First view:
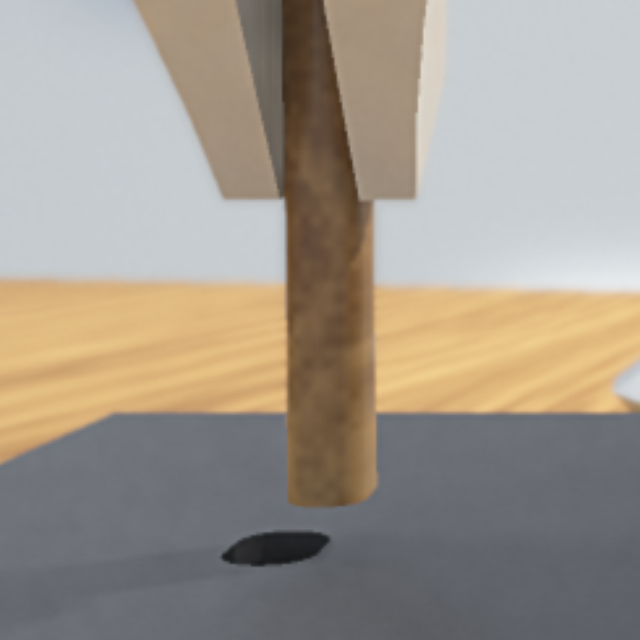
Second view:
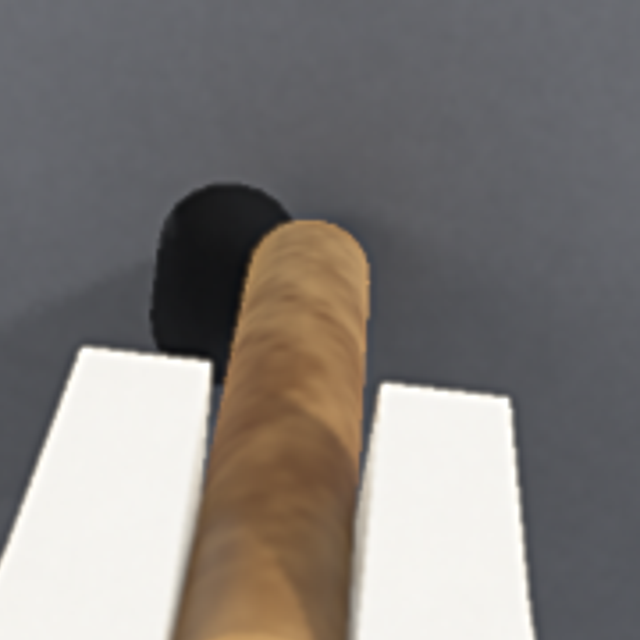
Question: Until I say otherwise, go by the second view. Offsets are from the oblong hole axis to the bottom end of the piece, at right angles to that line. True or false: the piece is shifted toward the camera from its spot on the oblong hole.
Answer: True
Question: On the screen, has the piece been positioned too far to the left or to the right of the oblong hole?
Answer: It has been positioned too far to the right.
